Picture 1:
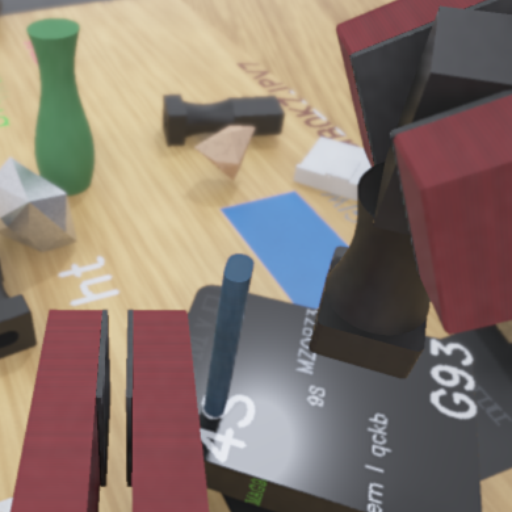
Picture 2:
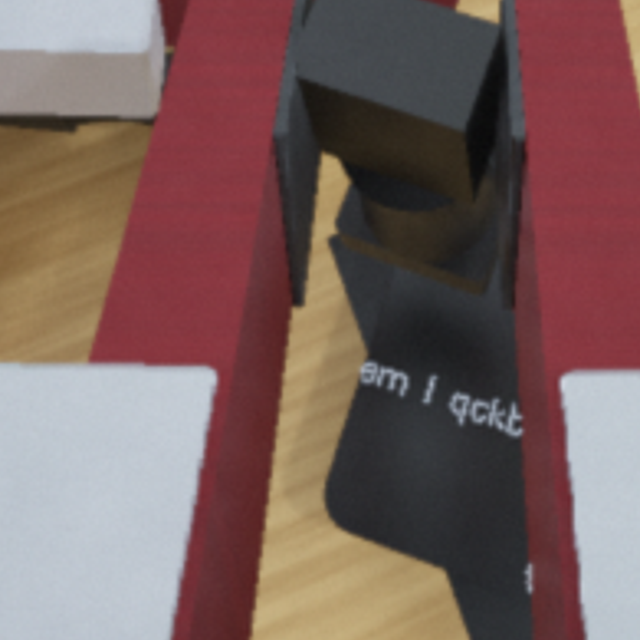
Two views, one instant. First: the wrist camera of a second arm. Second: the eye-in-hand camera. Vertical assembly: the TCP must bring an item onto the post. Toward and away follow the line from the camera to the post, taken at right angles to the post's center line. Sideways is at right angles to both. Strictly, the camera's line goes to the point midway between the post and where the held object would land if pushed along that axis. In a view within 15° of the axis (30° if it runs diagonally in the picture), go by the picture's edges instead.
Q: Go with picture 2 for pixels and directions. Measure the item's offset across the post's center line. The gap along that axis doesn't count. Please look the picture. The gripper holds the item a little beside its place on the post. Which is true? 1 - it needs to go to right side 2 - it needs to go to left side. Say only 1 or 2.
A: 1
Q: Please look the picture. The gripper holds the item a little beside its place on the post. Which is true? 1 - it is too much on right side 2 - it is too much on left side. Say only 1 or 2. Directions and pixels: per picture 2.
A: 2
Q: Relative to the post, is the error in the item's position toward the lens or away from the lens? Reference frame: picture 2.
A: Toward the lens
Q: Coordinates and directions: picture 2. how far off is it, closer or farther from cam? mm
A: closer, 22.8 mm
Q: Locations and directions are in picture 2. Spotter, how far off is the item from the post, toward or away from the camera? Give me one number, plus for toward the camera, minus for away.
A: +22.8 mm
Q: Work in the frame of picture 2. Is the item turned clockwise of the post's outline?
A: Yes.
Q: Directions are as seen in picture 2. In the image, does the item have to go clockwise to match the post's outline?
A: No.
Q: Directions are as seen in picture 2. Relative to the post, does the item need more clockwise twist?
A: No.
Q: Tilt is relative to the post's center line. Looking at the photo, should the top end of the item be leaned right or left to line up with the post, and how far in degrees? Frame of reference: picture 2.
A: Right, 4°
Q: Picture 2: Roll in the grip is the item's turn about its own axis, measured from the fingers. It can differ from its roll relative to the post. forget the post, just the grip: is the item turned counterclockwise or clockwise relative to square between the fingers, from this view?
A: clockwise
